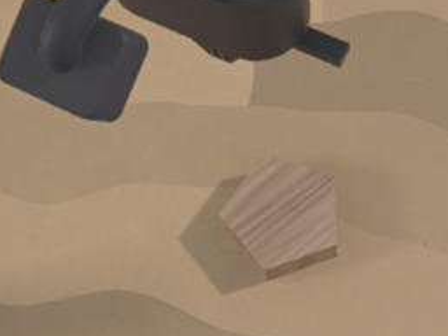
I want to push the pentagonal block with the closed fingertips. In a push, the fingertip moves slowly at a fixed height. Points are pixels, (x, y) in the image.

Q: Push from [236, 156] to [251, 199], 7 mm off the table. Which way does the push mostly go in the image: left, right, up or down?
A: down

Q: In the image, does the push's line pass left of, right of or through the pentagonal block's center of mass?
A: Left of it

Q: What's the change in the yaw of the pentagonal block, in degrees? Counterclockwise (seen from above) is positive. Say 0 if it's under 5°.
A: 8
